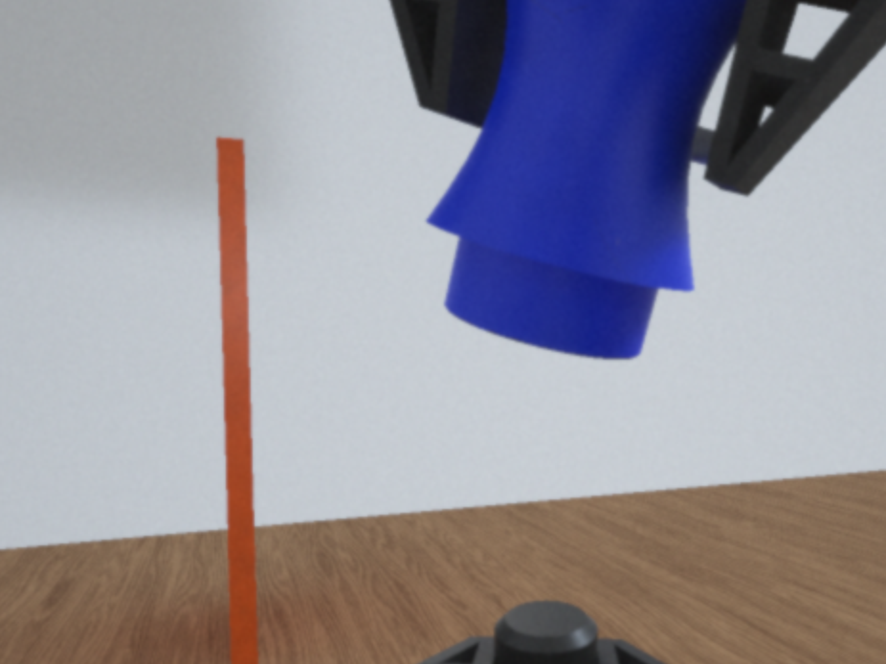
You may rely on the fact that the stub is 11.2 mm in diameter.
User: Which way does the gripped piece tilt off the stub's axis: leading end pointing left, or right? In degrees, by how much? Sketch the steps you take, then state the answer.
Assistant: Leading end at (543, 328)
30 mm back along its center line: (611, 55)
If it were straight, that would be at (547, 50)
The difference has a component of 62.8 px right
At about 9.41 px/mm, that's 62.8 / 9.41 = 6.7 mm
Its tail end leans asin(6.7 / 30) = 13° that way, so its leading end points left
So: 13 degrees left
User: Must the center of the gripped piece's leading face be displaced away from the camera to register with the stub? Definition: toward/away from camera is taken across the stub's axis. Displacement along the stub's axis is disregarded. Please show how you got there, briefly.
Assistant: Leading end at (543, 328), stub at (546, 617)
Gap along the axis ≈ 30.1 mm
Pushed straight on, it lands at (538, 582)
Its miss has a component of 35.4 px away from the camera
Scale that way ≈ 3.73 px/mm
Offset = 35.4 / 3.73 = 9.5 mm
So: no
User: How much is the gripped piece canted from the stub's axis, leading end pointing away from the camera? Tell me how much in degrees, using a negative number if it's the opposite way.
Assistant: +5
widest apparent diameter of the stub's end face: 82 px
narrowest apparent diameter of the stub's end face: 36 px
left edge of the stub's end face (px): (505, 617)
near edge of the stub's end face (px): (546, 636)
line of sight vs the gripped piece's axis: 80 degrees
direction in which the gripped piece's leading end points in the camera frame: [-0.25, 0.94, 0.22]
